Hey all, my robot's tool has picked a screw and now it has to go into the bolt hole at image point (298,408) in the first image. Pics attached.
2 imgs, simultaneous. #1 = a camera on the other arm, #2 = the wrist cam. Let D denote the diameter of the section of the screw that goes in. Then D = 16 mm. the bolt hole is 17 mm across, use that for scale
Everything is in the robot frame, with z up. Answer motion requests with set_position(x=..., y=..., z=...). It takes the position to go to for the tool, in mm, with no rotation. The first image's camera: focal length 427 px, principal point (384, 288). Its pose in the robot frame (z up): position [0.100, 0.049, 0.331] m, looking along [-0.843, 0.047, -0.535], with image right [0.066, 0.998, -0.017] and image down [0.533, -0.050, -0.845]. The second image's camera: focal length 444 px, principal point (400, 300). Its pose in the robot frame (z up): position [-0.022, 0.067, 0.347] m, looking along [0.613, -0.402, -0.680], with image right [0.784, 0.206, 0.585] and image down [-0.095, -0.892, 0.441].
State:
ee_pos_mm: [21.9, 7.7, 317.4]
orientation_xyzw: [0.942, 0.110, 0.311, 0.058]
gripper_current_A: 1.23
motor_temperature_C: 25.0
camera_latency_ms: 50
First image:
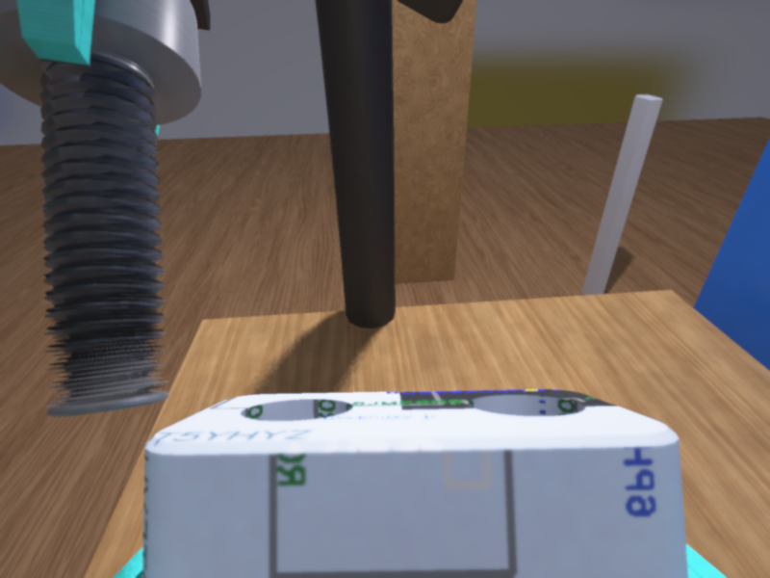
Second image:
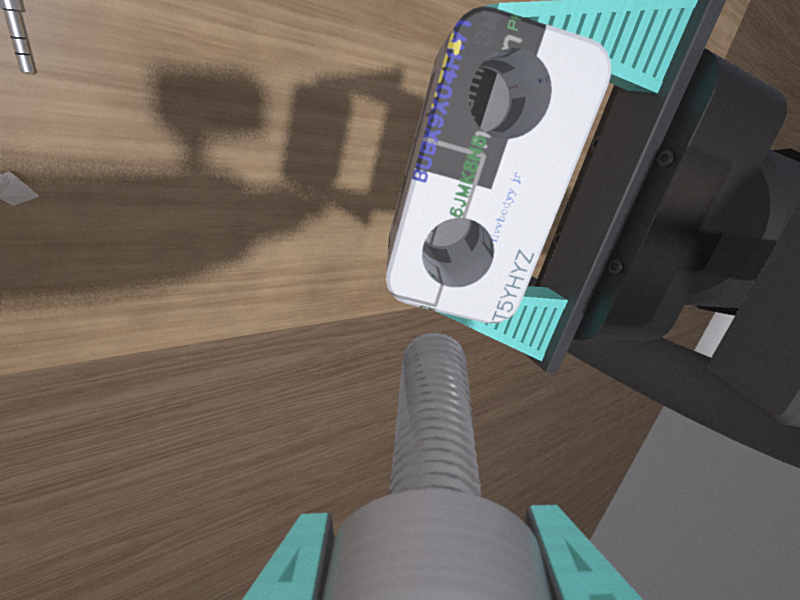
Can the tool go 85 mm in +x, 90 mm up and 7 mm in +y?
set_position(x=106.9, y=14.7, z=407.4)
